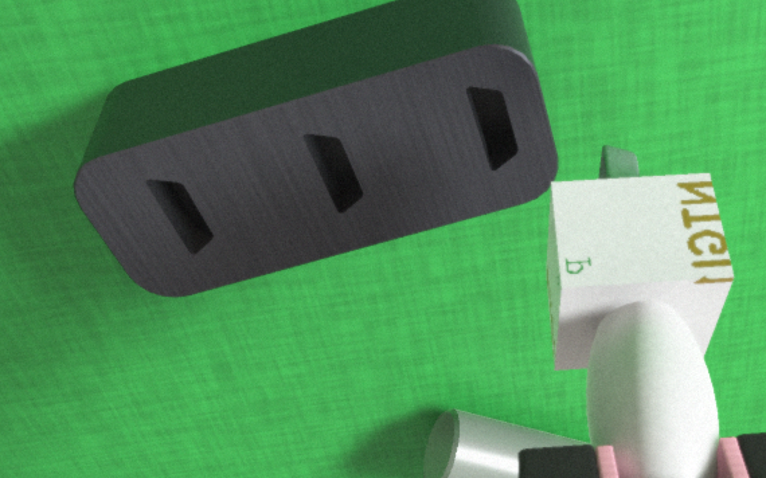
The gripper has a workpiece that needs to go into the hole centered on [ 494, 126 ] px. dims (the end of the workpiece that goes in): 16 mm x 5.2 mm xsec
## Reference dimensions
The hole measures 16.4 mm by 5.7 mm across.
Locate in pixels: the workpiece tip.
x=614, y=178

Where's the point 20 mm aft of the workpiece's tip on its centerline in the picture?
x=632, y=291

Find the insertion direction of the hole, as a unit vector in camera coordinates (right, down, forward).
[-0.11, -0.70, 0.70]

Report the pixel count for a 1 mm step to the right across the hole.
5.9

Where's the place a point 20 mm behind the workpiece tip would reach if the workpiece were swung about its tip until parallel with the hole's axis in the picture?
x=642, y=259

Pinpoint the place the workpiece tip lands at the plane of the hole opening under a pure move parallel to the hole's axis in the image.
x=589, y=102

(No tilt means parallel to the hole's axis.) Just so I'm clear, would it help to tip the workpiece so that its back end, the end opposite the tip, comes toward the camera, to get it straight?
Yes

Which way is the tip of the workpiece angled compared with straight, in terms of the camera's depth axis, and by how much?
Toward the camera, 17°

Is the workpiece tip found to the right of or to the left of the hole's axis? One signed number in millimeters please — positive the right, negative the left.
16

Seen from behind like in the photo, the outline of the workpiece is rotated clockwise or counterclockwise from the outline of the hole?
clockwise

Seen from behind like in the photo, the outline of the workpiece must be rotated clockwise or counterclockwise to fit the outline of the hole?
counterclockwise

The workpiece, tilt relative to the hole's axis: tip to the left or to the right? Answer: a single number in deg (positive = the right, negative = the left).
6

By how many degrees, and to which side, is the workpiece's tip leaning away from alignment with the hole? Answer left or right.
6 degrees, right
